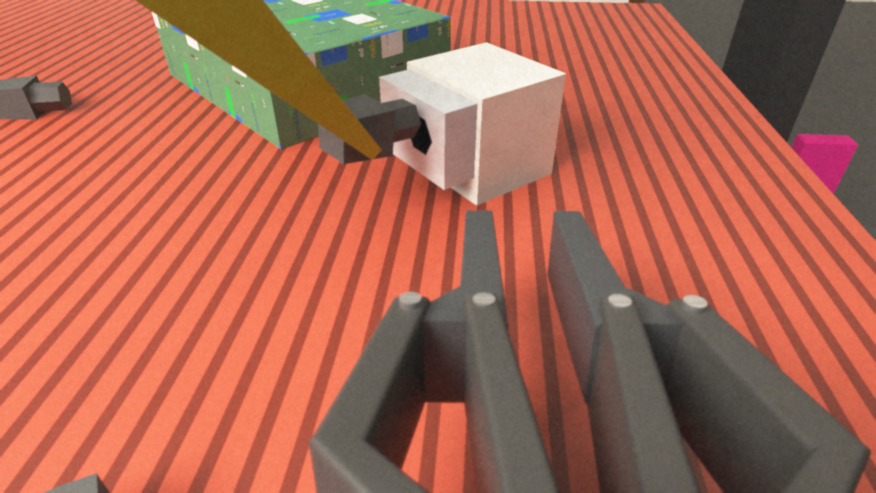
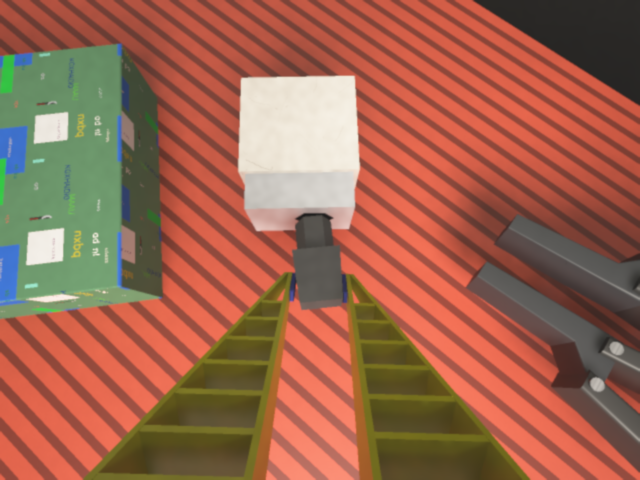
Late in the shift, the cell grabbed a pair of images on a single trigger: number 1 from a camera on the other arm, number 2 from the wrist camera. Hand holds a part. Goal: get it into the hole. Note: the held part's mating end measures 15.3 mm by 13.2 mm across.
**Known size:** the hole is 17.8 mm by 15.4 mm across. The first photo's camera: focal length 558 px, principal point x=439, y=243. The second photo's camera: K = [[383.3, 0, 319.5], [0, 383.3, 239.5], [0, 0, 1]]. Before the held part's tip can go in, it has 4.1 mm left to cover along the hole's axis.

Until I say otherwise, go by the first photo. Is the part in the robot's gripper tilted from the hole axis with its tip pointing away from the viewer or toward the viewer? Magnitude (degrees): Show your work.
If it were straight, the part would be seen about 60° from end-on
It's seen about 53° from end-on
Its rear end leans 60 - 53 = 7° toward the viewer, so its tip points away from the viewer
Final answer: Away, 7°

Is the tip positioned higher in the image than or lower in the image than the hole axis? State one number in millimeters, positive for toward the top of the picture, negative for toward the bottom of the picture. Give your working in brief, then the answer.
Tip at x=409, y=117, hole at x=419, y=133
Gap along the axis ≈ 4.1 mm
Pushed straight in, it lands at x=417, y=115
Its miss has a component of 18.1 px toward the top of the picture
Scale that way ≈ 2.6 px/mm
Offset = 18.1 / 2.6 = 7.0 mm
Final answer: 7.0

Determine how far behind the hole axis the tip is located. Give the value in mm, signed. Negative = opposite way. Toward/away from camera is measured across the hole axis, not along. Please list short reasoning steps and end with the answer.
The first photo: tip at x=409, y=117, hole at x=419, y=133
The second photo: tip at x=312, y=222, hole at x=314, y=218
Let g be the gap along the axis, d the offset away from the first photo's camera, and s the offset downward in the first photo
s ≈ -7.0 mm
In the first photo it looks 1.8 mm out along the axis: 0.86 g + 0.51 d + 0.01 s = 1.8
In the second photo it looks -0.6 mm across the axis (right is positive): -0.87 d + 0.49 s = -0.6
Solving: g = 4.1 mm, d = -3.3 mm
Final answer: -3.3

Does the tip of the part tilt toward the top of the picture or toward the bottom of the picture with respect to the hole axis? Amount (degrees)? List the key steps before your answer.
Tip at x=409, y=117
30 mm back along its center line: x=343, y=132
If it were straight, that would be at x=340, y=138
The difference has a component of 4.7 px toward the top of the picture
At about 2.88 px/mm, that's 4.7 / 2.88 = 1.6 mm
Its rear end leans asin(1.6 / 30) = 3° that way, so its tip points toward the bottom of the picture
Final answer: Down, 3°
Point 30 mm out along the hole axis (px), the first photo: x=352, y=155
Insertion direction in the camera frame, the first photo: [0.80, -0.36, 0.48]
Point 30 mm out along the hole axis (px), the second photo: x=315, y=285
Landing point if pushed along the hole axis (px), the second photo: x=312, y=213
